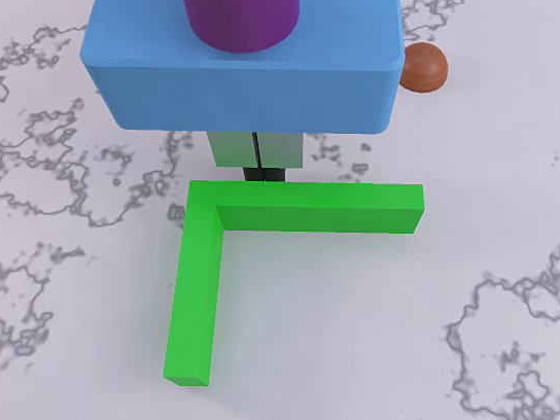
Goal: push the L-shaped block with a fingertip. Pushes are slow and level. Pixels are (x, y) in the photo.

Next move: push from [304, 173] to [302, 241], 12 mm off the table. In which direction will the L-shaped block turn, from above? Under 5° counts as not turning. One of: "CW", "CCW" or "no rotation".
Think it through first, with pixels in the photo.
In the photo, it goes mostly down.
The center of mass is at [263, 241].
The push's line passes right of the center of mass.
Pushing down, right of the center of mass, turns it clockwise.
Answer: CW
